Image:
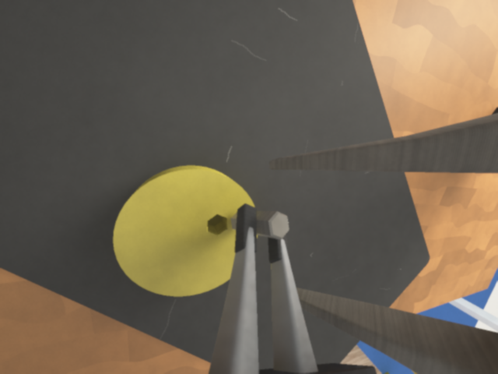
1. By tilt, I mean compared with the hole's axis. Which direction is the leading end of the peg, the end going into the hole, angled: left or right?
left
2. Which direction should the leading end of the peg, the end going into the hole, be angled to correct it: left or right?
right
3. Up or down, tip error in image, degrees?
Down 17.3°
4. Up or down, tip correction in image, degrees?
Up 17.3°
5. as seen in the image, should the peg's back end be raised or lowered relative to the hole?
it should be lowered.
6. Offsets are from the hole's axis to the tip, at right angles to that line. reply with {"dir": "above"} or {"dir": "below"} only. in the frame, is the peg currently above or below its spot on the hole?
{"dir": "above"}
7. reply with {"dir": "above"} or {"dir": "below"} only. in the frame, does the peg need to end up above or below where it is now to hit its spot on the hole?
{"dir": "below"}
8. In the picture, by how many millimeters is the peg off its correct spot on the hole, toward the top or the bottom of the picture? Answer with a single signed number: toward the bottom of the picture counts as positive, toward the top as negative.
-2 mm
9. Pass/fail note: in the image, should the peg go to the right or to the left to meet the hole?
To the left
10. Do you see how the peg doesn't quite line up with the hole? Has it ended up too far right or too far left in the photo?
It's ended up too far right.
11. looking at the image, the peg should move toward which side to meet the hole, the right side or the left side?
the left side
